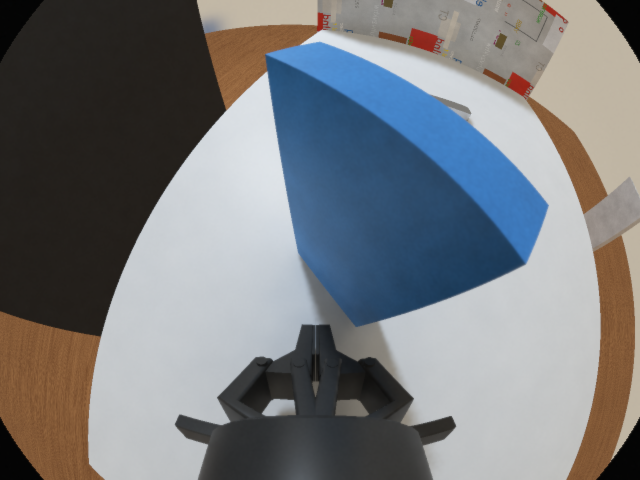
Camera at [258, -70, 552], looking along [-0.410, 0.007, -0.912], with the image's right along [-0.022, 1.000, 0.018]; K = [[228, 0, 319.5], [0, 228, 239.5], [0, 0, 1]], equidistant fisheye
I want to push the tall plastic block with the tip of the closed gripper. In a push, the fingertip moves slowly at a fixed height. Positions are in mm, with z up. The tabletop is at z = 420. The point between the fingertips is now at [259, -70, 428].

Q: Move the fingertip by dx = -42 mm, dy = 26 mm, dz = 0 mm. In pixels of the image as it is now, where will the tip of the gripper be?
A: [362, 265]

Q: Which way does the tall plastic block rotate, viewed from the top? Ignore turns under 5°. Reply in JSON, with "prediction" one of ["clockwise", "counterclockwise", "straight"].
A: {"prediction": "counterclockwise"}
